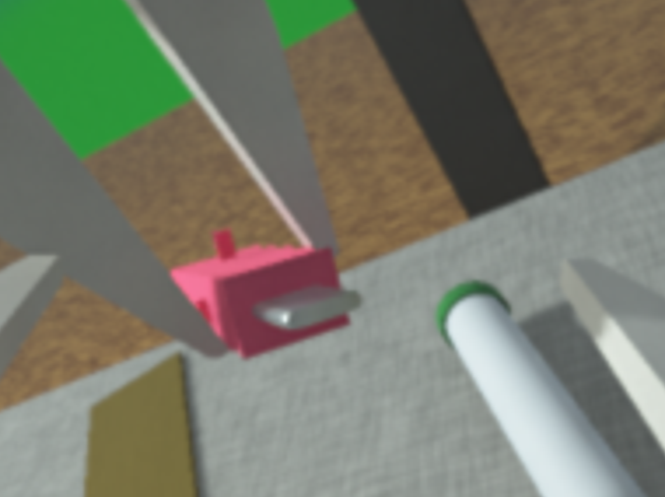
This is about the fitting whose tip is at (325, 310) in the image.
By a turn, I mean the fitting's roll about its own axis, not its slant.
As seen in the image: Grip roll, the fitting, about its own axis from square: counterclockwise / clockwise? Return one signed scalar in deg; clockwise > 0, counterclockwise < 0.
23
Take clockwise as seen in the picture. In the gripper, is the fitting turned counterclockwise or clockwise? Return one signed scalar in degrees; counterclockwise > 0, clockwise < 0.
-23
